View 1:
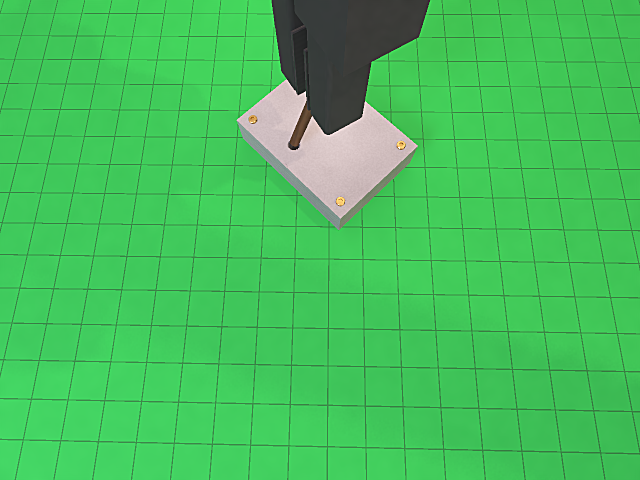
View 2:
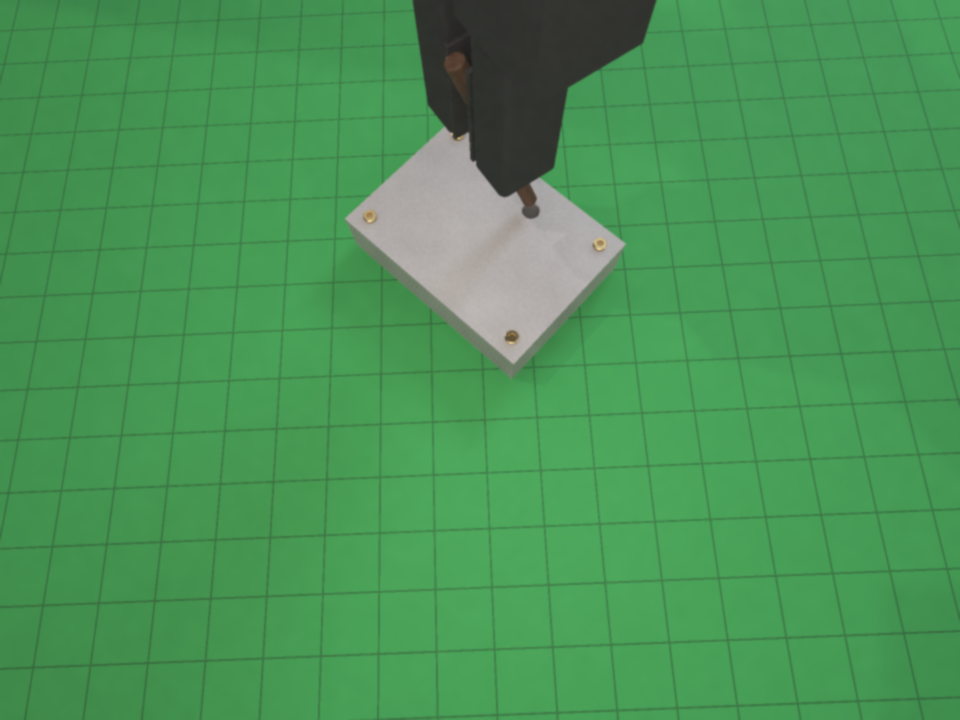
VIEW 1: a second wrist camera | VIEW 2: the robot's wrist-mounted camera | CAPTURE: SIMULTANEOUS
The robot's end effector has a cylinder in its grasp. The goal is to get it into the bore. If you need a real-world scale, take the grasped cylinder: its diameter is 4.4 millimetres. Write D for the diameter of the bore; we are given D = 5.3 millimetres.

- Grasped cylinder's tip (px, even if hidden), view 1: (294, 142)
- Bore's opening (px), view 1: (294, 144)
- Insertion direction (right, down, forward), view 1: [0.01, 0.27, 0.96]
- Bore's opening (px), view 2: (530, 210)
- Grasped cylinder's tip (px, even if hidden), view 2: (530, 200)
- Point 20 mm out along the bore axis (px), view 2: (535, 171)
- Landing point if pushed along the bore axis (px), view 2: (529, 207)
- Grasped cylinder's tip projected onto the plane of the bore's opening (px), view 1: (294, 147)

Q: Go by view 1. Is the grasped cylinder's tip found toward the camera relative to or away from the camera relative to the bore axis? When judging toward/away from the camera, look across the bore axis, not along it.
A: Toward

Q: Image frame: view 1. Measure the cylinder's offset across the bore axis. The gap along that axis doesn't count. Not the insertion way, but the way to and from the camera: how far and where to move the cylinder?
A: 1.2 mm farther from the camera

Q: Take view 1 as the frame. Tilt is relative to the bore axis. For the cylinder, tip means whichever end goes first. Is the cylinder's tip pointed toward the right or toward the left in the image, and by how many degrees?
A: Toward the left, 18°

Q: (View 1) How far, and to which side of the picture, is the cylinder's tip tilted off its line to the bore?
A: 18° to the left

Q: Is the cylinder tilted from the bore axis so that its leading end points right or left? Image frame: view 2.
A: Right

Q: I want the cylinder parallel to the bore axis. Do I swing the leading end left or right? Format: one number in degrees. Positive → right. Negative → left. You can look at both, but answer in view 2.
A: -17
